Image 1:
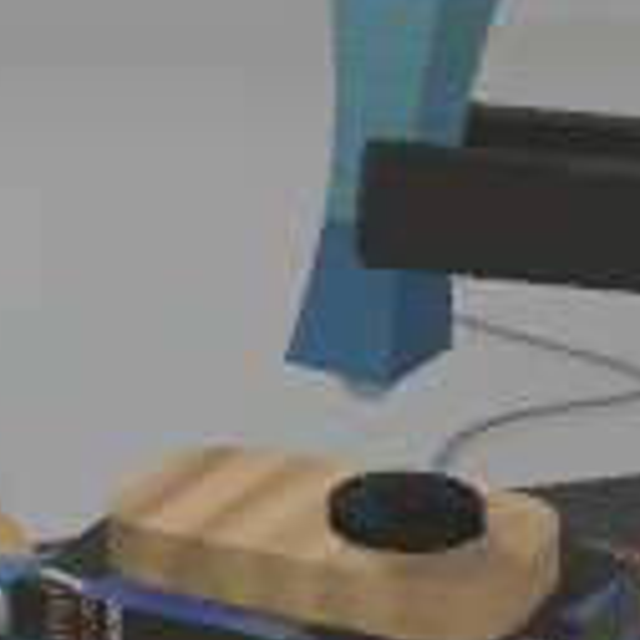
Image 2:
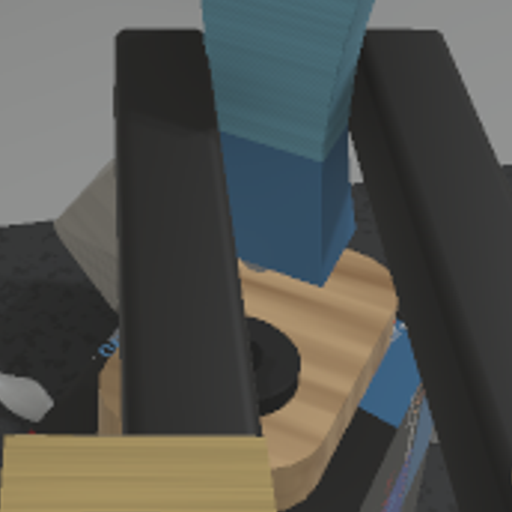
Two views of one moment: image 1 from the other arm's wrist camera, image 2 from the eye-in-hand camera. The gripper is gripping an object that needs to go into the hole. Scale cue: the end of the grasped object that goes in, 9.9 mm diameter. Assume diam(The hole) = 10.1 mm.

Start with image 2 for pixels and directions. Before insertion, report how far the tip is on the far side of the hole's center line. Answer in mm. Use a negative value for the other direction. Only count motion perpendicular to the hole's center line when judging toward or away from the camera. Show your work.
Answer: Image 2: tip at (259, 261), hole at (231, 353)
Image 1: tip at (365, 394), hole at (405, 497)
Let g be the gap along the axis, d the offset away from image 2's camera, and s the offset to the right in image 2
s ≈ 2.8 mm
In image 2 it looks 14.6 mm out along the axis: 0.78 g + 0.62 d - 0.01 s = 14.6
In image 1 it looks -5.6 mm across the axis (right is positive): -1.0 d + 0.07 s = -5.6
Solving: g = 14.1 mm, d = 5.8 mm
So: 5.8

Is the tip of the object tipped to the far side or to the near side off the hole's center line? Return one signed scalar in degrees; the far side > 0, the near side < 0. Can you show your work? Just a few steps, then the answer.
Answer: If it were straight, the object would be seen about 56° from end-on
It's seen about 49° from end-on
Its upper end leans 56 - 49 = 7° to the near side, so its tip points to the far side
So: 7
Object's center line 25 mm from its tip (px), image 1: (387, 224)
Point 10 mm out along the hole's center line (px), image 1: (405, 430)
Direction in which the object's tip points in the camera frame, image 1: [-0.08, 0.96, 0.26]
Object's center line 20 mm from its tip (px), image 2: (270, 159)
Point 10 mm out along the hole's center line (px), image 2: (237, 301)
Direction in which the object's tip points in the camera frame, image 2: [0.00, 0.81, 0.58]
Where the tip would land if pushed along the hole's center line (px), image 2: (251, 333)
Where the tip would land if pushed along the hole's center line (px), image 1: (366, 488)
